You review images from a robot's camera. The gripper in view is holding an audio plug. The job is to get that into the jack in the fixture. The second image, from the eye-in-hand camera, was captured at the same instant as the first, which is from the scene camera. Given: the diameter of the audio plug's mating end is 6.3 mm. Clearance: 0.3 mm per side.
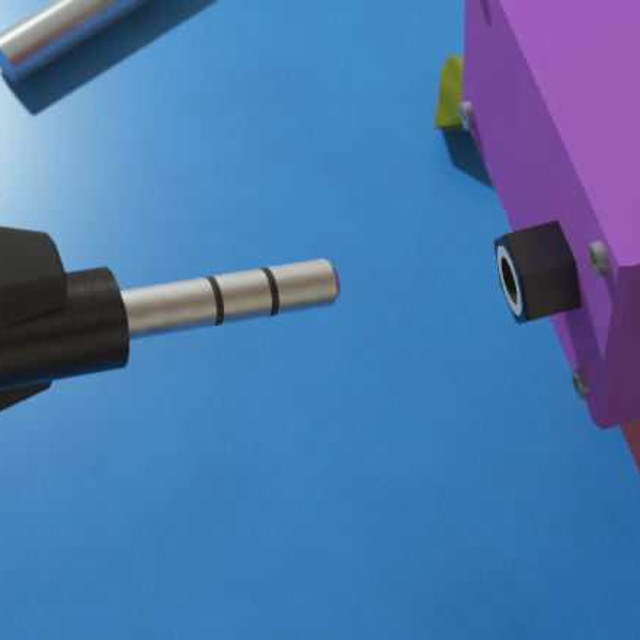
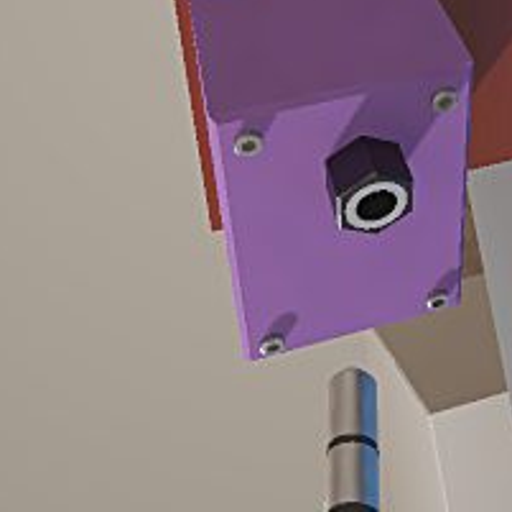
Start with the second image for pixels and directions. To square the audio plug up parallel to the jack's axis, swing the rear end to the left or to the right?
right
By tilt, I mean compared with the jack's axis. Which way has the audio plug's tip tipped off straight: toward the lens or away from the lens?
Away from the lens, by 6°.
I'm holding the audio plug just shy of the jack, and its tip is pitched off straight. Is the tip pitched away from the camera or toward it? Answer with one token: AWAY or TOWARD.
AWAY
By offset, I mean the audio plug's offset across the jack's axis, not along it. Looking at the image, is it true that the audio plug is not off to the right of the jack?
Yes
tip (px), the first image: (333, 281)
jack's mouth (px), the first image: (509, 280)
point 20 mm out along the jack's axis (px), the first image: (373, 318)
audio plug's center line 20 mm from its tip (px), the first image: (189, 304)
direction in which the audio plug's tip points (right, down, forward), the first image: [0.89, -0.19, 0.42]
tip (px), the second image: (352, 378)
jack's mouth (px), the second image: (376, 205)
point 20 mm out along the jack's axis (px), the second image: (417, 319)
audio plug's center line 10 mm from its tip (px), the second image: (352, 458)
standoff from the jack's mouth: 25.0 mm
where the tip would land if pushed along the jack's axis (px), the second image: (311, 224)
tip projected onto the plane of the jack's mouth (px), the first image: (510, 233)
